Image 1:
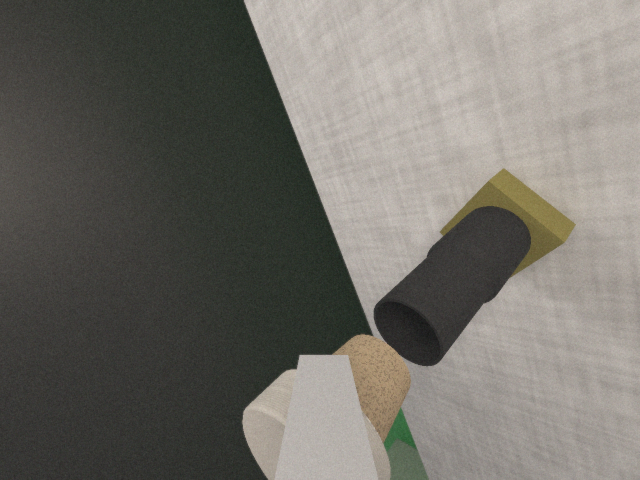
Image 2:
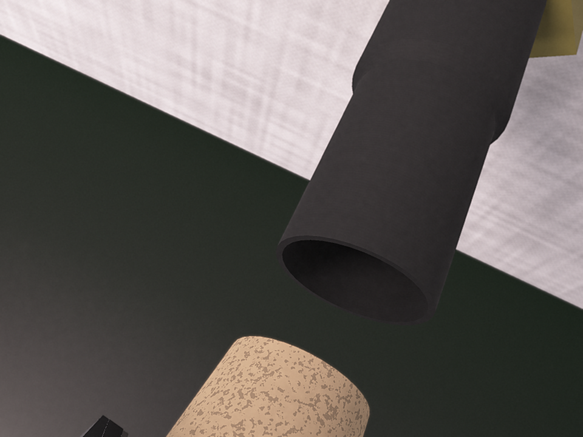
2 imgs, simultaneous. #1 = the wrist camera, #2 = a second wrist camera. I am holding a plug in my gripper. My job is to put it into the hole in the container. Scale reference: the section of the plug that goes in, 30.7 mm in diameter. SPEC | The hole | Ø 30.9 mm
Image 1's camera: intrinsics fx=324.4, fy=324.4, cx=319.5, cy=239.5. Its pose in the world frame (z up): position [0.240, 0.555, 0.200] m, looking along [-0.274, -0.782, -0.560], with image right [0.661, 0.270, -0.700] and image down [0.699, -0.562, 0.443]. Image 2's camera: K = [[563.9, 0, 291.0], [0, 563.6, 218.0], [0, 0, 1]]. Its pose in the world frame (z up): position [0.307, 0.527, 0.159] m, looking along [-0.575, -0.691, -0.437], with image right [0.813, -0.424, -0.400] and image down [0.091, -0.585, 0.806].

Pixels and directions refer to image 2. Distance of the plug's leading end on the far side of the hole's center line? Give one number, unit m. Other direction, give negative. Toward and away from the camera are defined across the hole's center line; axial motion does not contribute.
-0.0036
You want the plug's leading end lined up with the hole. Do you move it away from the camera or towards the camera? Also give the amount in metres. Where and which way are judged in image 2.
Away, 0.0036 m
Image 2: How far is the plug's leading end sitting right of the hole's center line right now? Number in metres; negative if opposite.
-0.0022
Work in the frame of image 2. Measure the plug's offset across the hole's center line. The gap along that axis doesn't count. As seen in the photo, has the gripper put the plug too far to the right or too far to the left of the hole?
It has put it too far to the left.
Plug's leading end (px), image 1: (376, 365)
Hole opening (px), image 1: (405, 332)
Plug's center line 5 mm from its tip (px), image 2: (286, 407)
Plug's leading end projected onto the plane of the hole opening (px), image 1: (410, 329)
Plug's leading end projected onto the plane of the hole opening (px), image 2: (344, 272)
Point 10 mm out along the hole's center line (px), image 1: (391, 347)
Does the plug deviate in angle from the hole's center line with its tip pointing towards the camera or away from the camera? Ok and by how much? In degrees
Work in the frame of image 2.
Away, 9 deg
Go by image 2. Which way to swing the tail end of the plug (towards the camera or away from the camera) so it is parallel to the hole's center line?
Away
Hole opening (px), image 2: (352, 283)
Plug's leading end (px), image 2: (298, 382)
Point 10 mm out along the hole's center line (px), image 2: (334, 328)
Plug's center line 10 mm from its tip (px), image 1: (362, 384)
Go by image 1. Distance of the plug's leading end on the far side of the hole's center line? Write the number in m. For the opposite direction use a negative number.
-0.0042
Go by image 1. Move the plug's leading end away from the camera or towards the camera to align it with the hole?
Away
